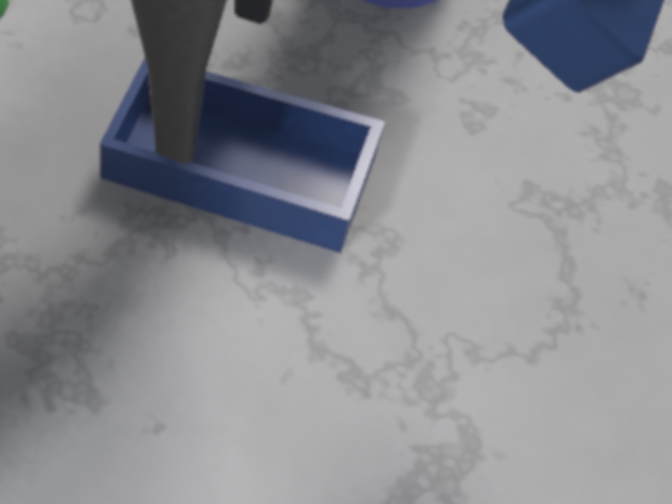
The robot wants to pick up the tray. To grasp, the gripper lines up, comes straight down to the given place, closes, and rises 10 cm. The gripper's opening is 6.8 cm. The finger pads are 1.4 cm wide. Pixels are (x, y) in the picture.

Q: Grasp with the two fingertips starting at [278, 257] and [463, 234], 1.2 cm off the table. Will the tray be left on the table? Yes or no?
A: Yes
